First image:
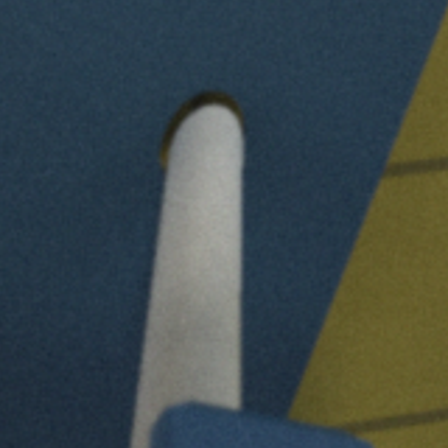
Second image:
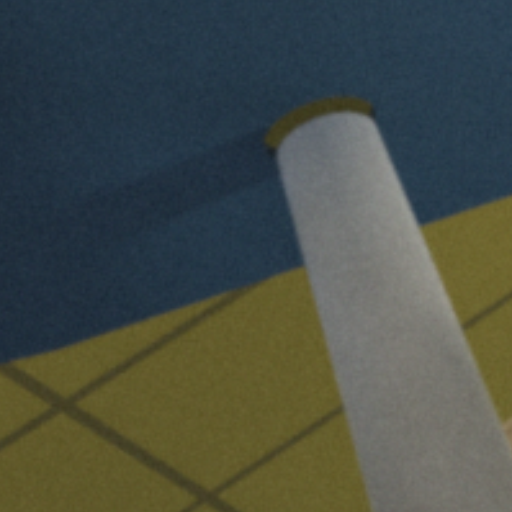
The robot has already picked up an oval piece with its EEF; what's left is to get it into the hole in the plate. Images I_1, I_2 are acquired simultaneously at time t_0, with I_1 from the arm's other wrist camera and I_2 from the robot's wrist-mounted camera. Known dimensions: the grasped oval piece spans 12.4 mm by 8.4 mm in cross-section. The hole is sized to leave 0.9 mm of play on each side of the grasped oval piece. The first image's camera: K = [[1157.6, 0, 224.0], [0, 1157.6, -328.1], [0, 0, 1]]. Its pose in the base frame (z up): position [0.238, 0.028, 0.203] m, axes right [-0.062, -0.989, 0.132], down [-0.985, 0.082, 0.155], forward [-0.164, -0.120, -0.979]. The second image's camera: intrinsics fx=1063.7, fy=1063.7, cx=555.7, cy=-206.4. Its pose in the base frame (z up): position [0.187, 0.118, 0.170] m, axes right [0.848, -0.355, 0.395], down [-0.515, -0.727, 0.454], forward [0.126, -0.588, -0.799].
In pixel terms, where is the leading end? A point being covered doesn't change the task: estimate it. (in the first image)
(205, 149)

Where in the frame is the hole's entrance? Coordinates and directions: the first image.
(202, 142)

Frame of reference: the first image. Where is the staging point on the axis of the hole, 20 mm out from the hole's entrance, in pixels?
(223, 245)

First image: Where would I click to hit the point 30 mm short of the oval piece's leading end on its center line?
(194, 308)

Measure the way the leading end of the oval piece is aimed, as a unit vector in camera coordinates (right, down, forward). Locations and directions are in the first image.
[0.02, -0.10, 0.99]

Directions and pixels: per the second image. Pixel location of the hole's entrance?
(321, 129)

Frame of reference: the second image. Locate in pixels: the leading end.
(326, 140)

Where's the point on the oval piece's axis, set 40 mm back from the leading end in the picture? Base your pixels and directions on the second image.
(415, 397)

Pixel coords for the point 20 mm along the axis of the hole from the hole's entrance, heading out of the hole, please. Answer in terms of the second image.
(360, 256)

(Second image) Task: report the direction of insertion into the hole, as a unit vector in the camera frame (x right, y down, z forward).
[-0.39, -0.45, 0.80]

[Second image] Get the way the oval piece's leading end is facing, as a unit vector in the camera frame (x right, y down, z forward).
[-0.39, -0.31, 0.87]

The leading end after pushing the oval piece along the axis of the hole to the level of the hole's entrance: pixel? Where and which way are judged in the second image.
(322, 129)

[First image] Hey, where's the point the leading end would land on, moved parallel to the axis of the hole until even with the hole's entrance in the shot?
(203, 140)

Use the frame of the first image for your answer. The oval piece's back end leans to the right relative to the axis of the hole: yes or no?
No

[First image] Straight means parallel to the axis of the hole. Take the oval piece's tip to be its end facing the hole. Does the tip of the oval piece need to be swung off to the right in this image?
No.

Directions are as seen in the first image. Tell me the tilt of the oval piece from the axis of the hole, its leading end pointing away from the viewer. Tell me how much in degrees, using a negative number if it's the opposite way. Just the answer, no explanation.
5

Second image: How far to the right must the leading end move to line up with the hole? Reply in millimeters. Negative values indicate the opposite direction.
0
